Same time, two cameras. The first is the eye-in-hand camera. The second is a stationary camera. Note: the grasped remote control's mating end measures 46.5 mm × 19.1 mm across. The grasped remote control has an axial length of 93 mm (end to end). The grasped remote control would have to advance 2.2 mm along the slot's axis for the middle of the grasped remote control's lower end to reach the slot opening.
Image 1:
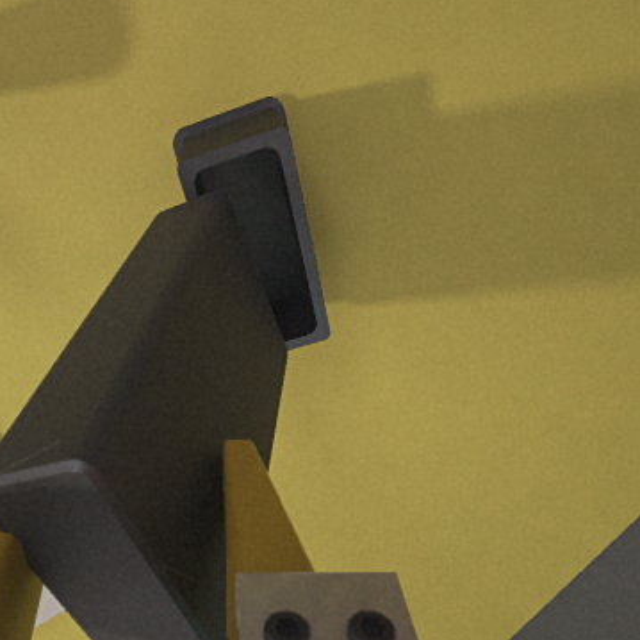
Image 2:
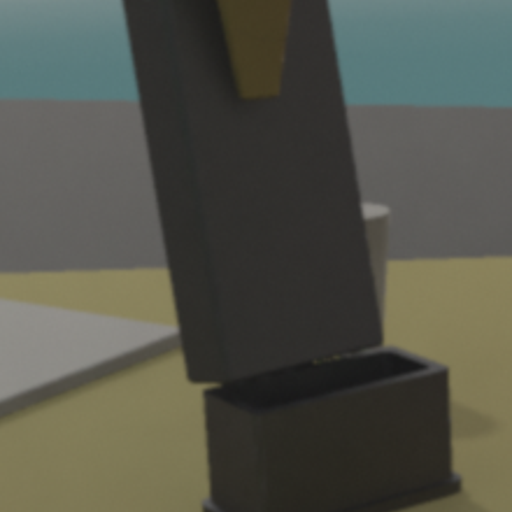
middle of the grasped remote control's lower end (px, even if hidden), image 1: (225, 290)
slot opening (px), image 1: (259, 258)
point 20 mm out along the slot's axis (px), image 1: (266, 291)
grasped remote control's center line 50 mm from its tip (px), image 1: (181, 410)
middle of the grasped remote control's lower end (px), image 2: (288, 363)
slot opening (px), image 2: (326, 378)
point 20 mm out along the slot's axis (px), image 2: (322, 295)
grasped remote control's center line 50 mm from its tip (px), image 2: (252, 153)
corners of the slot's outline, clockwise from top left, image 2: (216, 390), (388, 349), (435, 367), (260, 410)
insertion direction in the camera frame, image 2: [0.04, 0.97, 0.24]
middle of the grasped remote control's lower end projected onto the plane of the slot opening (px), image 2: (288, 372)
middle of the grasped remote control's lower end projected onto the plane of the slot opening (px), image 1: (225, 287)
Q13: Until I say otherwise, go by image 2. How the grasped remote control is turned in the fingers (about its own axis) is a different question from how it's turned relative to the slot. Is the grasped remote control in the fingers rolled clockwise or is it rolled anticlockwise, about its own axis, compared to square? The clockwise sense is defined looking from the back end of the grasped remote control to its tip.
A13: anticlockwise
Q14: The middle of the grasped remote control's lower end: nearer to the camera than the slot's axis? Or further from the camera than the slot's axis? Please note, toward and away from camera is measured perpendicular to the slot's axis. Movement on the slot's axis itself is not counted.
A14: further
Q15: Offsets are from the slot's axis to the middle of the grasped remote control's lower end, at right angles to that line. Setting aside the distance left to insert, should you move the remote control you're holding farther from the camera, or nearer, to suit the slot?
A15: Nearer
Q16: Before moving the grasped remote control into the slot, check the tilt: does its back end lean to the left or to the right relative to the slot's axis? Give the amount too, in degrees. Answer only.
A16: left, 6°
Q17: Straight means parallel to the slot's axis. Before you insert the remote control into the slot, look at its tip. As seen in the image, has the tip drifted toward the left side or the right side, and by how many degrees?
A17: The right side, 6 degrees
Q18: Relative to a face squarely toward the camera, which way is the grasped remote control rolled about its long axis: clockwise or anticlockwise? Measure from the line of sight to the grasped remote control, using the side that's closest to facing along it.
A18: anticlockwise
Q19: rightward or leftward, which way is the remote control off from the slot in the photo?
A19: leftward
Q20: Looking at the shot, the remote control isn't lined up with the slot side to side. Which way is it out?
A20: Left
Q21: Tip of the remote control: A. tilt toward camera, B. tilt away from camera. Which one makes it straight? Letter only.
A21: B
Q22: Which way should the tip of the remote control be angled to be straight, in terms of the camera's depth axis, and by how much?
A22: Away from the camera, 10°
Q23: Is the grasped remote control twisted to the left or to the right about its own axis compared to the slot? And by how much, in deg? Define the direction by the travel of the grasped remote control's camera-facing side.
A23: right, 6°
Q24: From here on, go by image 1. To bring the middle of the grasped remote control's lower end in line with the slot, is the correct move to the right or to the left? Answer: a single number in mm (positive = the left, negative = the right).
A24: -9.4
